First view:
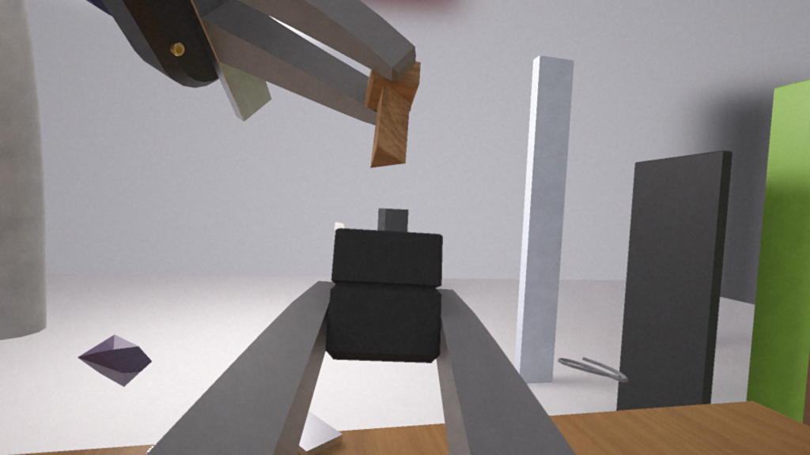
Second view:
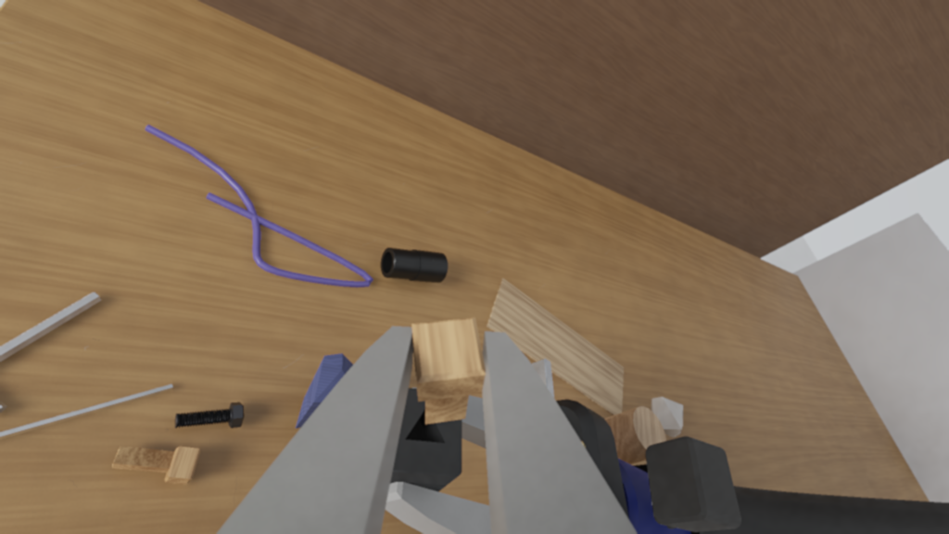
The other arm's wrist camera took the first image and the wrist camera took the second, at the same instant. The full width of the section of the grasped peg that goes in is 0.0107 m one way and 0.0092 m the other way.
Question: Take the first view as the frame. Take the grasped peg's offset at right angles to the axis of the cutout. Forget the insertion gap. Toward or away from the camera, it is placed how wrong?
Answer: Too far away from the camera
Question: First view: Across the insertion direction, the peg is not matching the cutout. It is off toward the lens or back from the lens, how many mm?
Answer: Back from the lens, 1 mm.
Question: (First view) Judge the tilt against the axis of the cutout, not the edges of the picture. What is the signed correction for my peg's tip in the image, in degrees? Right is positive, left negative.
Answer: 2°
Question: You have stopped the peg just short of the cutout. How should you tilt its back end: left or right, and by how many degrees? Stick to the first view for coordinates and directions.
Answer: Left, 2°
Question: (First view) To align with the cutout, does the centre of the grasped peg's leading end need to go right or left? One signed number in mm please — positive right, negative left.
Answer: +2
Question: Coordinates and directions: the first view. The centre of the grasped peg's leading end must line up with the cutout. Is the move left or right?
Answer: Right
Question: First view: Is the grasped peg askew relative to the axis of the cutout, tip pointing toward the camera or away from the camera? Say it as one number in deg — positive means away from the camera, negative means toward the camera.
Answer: -15
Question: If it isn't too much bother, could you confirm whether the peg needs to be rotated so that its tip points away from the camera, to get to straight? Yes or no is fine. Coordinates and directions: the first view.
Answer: Yes
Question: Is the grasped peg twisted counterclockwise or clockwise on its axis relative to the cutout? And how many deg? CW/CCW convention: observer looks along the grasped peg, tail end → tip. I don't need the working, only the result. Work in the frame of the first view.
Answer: 8 degrees counterclockwise
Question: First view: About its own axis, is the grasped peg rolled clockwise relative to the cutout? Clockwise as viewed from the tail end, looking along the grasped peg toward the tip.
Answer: No
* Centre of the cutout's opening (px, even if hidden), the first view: [387, 239]
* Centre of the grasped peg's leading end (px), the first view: [384, 159]
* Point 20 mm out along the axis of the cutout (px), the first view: [391, 168]
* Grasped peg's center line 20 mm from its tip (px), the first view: [389, 106]
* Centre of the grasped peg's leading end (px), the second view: [444, 410]
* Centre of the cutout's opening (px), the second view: [425, 429]
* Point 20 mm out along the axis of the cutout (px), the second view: [444, 406]
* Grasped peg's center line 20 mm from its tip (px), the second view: [446, 377]
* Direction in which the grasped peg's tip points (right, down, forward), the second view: [-0.08, 0.64, 0.77]
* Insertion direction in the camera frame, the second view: [-0.33, 0.58, 0.75]
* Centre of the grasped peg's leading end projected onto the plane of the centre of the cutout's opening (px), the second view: [423, 436]
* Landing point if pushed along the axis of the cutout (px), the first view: [379, 239]
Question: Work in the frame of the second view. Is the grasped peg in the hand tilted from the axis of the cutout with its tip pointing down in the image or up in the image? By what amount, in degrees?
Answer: 2 degrees down
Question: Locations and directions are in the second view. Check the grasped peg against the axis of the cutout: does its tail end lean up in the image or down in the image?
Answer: Up
